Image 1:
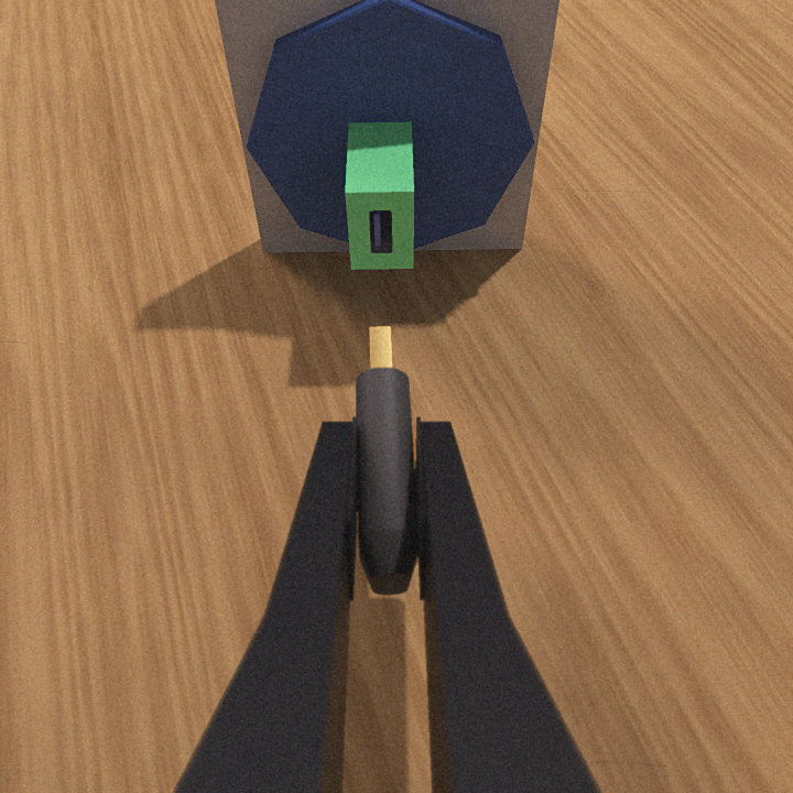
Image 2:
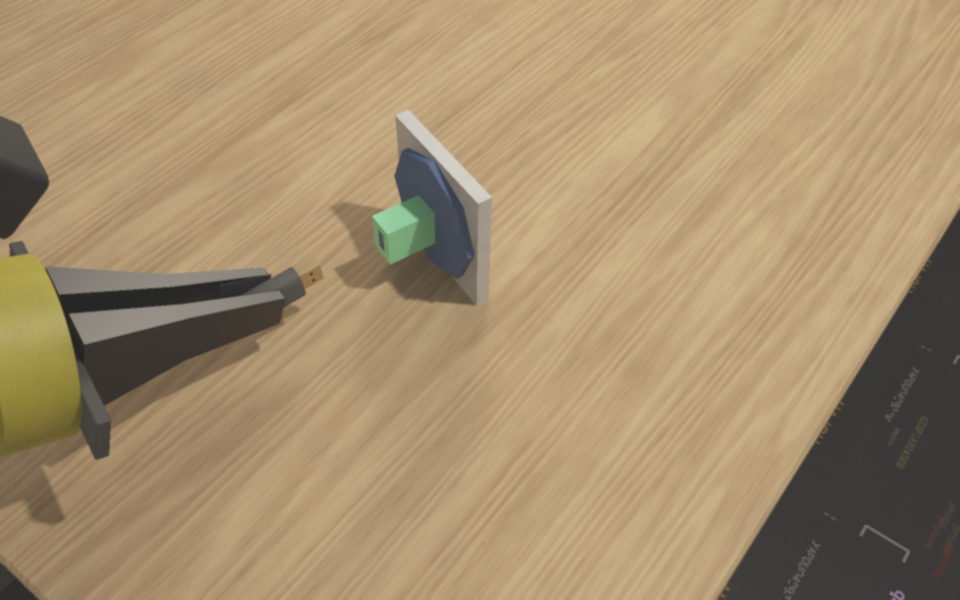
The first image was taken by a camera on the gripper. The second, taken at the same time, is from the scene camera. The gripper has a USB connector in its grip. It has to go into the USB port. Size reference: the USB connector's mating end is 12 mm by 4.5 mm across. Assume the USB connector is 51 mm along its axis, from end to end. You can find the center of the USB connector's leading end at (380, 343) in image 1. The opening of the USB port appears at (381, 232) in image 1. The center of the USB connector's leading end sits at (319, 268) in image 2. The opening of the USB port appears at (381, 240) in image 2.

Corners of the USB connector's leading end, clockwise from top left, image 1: (368, 326), (391, 325), (391, 360), (370, 360)
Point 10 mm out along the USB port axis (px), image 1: (380, 261)
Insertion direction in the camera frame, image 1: [-0.01, -0.78, 0.62]
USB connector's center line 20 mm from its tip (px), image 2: (285, 288)
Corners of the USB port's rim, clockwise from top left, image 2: (377, 228), (383, 235), (384, 251), (379, 245)
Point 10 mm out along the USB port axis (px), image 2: (364, 248)
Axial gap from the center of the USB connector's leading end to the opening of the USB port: 36 mm
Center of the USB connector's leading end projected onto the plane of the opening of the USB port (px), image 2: (381, 240)
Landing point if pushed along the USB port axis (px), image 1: (380, 231)
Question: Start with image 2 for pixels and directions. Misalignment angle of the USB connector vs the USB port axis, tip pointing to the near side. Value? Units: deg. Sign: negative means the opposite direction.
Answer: 3
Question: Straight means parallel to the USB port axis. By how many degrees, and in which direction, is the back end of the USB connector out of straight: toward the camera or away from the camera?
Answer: 3°, away from the camera
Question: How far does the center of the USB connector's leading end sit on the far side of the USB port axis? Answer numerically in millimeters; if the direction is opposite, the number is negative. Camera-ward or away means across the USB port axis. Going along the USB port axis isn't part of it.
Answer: 0
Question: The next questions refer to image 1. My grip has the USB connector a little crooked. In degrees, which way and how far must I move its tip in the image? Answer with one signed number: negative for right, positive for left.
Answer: -2°
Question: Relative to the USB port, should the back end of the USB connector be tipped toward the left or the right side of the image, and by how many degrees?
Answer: Toward the left side, 2 degrees
